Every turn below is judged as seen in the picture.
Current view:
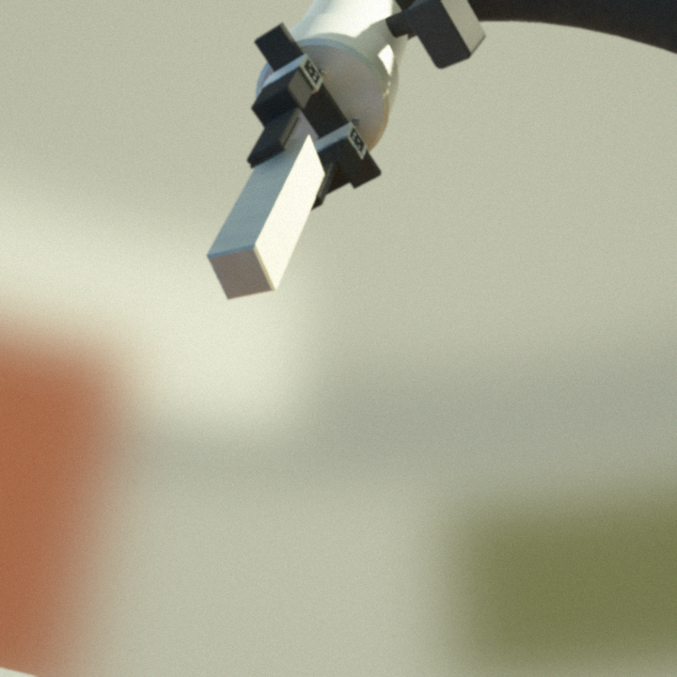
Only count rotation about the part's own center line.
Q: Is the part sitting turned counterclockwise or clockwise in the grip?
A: clockwise
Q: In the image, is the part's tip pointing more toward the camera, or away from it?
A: toward
